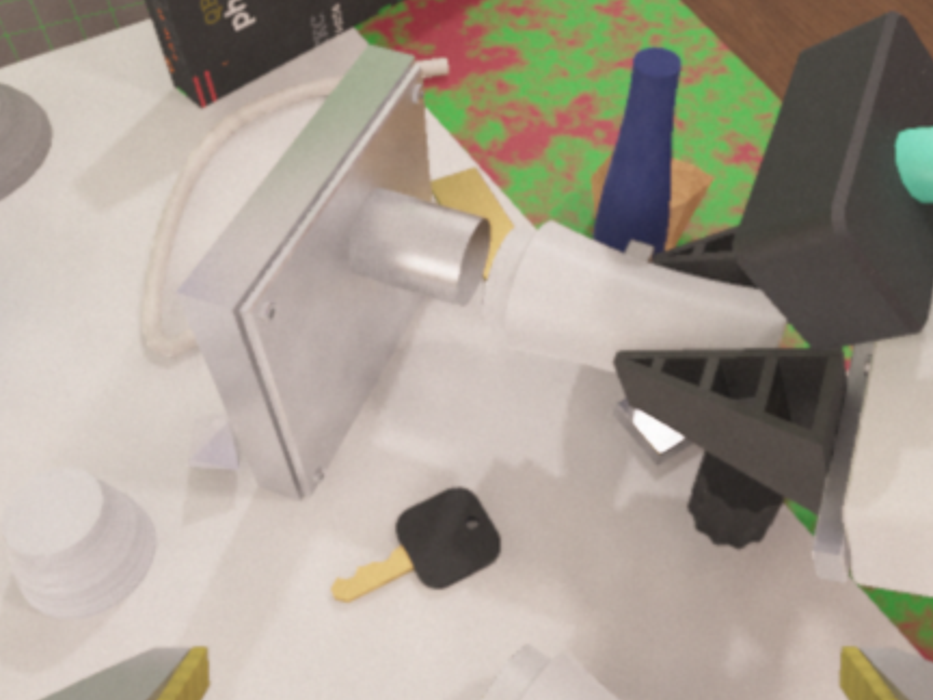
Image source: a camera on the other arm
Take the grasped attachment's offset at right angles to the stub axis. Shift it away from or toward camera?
Toward
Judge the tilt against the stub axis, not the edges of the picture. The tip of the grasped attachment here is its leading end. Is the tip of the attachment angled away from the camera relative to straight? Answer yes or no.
yes
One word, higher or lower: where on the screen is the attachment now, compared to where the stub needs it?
lower
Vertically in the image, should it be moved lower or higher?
Higher
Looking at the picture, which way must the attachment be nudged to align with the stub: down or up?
Up
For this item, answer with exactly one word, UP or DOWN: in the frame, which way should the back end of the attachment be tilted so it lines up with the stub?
UP
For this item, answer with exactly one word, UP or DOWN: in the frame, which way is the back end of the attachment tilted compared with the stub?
DOWN
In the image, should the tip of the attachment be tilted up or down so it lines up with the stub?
down
